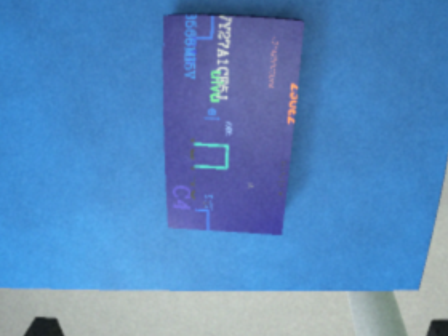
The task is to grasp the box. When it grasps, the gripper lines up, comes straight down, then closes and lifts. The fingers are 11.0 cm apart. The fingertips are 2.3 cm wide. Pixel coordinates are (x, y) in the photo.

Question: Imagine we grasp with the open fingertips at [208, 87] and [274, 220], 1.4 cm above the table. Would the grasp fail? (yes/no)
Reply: yes
